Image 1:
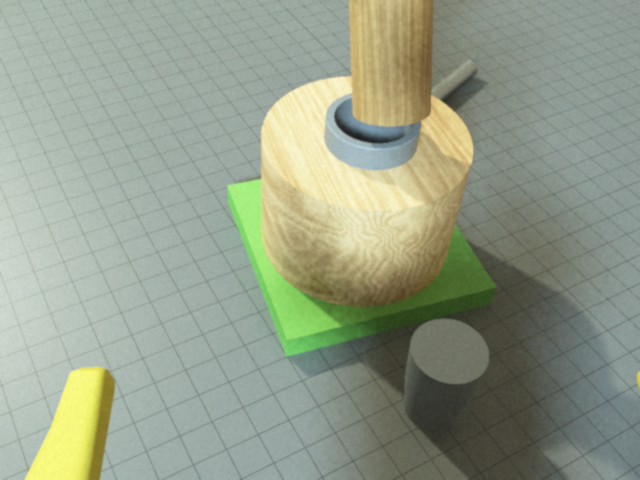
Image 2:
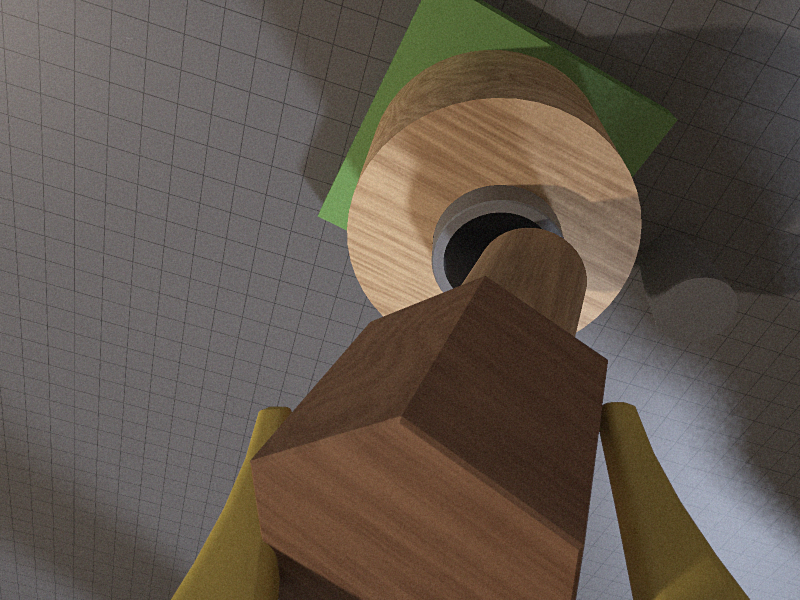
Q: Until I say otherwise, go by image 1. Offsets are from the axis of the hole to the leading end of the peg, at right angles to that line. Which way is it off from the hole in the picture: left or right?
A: Right
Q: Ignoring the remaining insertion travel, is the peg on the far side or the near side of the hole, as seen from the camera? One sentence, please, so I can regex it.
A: It is on the near side.
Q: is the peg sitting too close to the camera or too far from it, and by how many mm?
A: too close to the camera, 4.5 mm
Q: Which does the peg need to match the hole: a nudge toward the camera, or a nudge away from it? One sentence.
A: It needs a nudge away from the camera.
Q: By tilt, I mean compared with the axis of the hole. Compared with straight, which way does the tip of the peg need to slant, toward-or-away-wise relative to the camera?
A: Away from the camera
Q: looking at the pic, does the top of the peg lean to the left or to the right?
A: left
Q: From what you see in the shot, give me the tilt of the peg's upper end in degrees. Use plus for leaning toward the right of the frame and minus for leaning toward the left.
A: -8°
